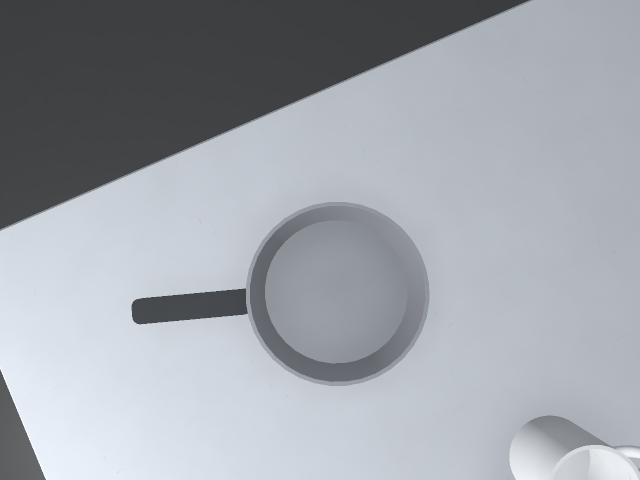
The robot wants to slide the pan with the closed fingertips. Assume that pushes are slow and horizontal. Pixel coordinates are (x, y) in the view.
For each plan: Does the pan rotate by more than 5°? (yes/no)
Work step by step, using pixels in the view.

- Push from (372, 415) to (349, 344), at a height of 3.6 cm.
Center of mass: (329, 292)
Looking along the push, its line passes 0.2 cm right of the center of mass.
That leaves almost no lever to turn it.
Answer: no
